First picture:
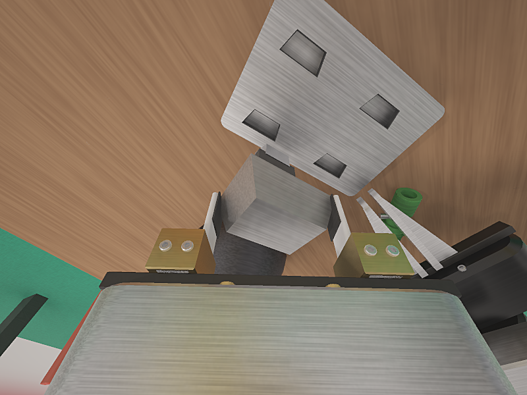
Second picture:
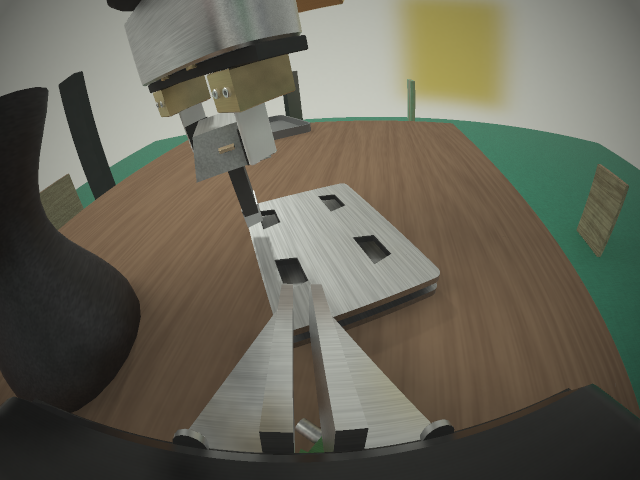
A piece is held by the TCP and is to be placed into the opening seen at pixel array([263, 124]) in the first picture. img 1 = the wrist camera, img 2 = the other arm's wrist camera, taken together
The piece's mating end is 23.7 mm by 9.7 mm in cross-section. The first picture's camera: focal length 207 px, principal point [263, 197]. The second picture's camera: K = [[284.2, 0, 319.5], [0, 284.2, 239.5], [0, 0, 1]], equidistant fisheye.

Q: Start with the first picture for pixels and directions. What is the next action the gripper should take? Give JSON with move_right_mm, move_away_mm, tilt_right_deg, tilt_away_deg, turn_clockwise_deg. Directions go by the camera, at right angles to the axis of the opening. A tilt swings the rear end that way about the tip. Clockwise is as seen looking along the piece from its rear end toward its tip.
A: {"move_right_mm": -7.4, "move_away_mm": -16.1, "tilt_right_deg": 0, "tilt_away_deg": -7, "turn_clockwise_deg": -2}
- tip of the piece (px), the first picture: [273, 154]
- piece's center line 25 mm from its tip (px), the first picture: [274, 178]
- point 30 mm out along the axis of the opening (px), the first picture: [261, 143]
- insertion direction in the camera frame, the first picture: [0.02, -0.63, 0.78]
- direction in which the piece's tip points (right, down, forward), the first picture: [0.02, -0.71, 0.70]
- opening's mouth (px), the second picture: [268, 217]
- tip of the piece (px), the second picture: [253, 215]
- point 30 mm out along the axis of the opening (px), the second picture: [260, 177]
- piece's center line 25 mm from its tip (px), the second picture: [241, 180]
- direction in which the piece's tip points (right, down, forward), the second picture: [0.16, 0.75, 0.64]
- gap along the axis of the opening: 12.3 mm
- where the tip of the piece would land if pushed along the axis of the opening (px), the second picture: [257, 232]
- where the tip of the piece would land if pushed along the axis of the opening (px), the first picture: [273, 147]
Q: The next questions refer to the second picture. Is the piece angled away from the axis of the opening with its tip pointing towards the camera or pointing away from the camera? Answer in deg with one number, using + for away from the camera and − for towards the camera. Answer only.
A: 4
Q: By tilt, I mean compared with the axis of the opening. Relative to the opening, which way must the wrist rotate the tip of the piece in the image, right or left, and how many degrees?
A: Left, 5 degrees
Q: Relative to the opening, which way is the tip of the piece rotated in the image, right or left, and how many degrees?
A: Right, 5 degrees
